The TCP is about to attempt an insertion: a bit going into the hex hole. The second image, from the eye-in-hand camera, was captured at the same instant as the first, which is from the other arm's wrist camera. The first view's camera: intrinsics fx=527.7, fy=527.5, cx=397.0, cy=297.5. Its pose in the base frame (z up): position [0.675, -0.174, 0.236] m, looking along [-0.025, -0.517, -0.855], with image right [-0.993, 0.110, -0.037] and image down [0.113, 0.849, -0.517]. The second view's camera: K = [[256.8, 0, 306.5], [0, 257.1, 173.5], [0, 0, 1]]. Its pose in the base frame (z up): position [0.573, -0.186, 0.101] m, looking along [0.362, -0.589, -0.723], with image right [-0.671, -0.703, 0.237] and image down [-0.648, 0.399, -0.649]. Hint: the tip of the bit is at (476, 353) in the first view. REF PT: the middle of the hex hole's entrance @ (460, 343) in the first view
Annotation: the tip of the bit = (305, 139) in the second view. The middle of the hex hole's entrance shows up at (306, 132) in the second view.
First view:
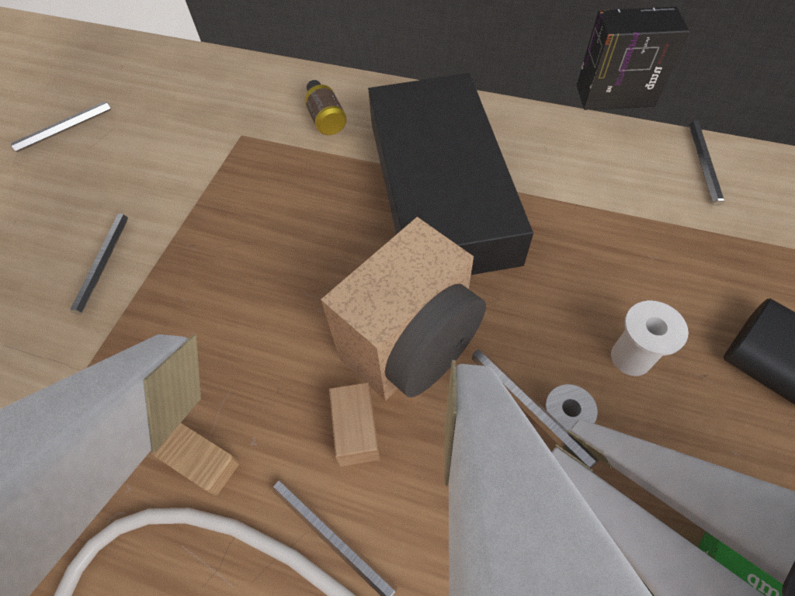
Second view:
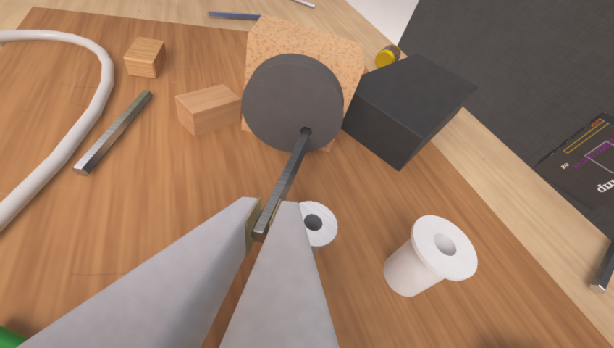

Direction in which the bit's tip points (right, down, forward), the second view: [0.22, -0.59, 0.78]
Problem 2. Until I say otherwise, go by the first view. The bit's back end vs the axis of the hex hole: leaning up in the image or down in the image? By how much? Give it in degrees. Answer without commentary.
5.4 deg down
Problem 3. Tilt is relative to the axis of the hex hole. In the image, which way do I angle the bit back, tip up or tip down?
Tip down
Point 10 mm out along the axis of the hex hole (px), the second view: (304, 143)
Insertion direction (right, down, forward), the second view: [0.11, -0.72, 0.68]
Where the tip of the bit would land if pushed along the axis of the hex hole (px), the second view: (307, 128)
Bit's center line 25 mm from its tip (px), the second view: (292, 165)
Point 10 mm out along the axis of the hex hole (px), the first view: (476, 356)
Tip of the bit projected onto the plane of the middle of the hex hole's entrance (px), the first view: (460, 341)
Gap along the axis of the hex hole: 9.6 mm
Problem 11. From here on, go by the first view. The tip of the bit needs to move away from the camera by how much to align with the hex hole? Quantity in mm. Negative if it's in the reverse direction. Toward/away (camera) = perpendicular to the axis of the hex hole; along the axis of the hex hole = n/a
+2.5
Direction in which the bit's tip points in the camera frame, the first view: [-0.60, -0.60, 0.54]
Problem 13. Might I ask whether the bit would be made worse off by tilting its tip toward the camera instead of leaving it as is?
No
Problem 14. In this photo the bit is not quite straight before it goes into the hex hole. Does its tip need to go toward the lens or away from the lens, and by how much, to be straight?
Toward the lens, 10.4°
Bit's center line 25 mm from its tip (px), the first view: (514, 390)
